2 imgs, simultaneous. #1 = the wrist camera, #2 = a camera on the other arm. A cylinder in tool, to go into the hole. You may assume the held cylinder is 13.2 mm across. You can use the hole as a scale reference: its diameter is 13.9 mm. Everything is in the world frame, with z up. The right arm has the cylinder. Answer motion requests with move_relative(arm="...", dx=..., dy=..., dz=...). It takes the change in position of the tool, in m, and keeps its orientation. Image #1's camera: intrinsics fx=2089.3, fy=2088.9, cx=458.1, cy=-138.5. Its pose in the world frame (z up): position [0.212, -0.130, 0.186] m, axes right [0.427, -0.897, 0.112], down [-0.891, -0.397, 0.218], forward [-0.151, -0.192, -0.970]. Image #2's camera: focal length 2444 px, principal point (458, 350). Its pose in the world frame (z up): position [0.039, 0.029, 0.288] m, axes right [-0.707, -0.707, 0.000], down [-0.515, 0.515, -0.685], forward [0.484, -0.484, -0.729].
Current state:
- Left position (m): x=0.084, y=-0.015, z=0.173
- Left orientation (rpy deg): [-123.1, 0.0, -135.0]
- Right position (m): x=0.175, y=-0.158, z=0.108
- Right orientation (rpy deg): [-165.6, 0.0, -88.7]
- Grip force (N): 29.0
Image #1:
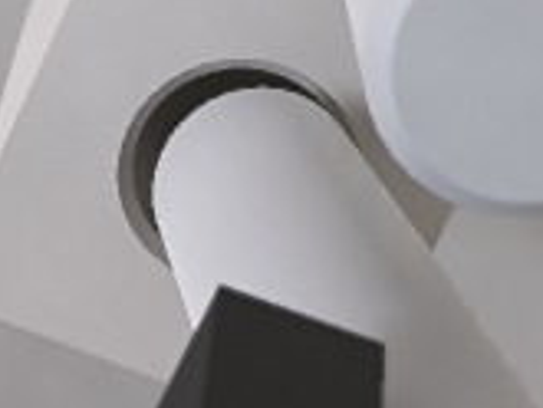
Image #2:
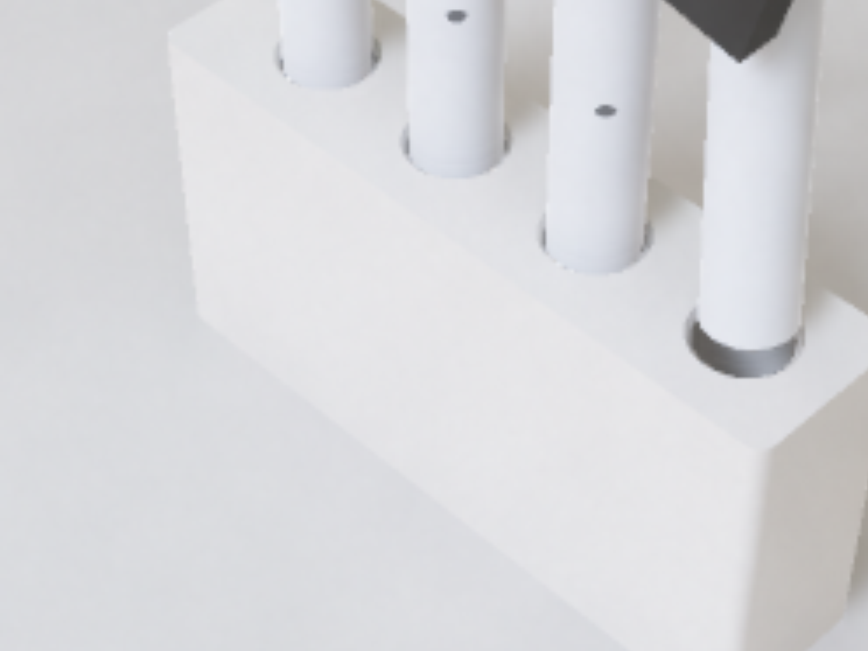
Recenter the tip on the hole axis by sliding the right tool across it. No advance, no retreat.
move_relative(arm="right", dx=0.000, dy=0.001, dz=0.000)

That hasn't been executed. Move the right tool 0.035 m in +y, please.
move_relative(arm="right", dx=0.000, dy=0.035, dz=0.000)
